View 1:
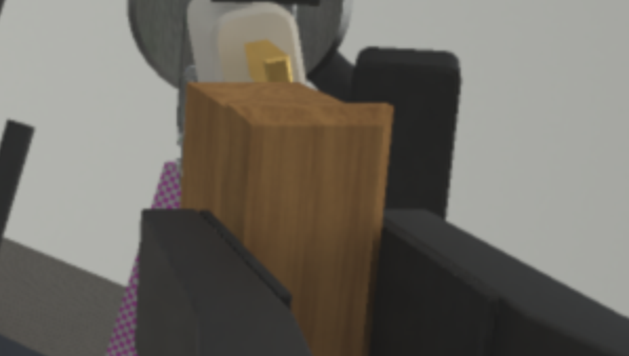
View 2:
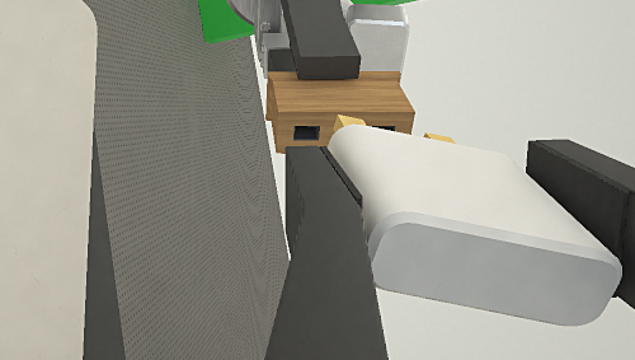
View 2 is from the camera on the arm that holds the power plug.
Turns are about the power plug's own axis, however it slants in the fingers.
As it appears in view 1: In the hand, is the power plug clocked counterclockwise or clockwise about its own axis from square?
Counterclockwise
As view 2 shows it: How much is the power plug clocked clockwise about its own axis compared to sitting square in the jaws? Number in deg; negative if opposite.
+13.3
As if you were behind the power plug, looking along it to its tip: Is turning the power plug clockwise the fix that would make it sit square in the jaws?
No
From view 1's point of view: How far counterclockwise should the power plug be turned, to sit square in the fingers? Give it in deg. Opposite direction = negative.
-13.3
